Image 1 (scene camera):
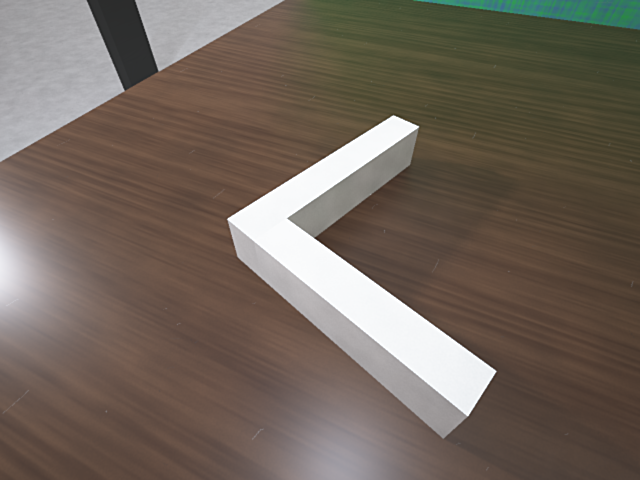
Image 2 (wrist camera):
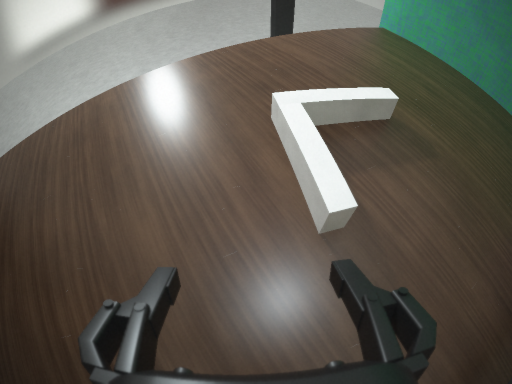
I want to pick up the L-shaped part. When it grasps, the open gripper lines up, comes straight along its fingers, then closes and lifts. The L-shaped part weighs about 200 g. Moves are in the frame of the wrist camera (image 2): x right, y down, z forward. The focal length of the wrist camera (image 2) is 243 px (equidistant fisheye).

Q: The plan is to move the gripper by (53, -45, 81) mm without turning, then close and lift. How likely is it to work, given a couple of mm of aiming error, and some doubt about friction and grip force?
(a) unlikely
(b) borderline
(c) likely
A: c
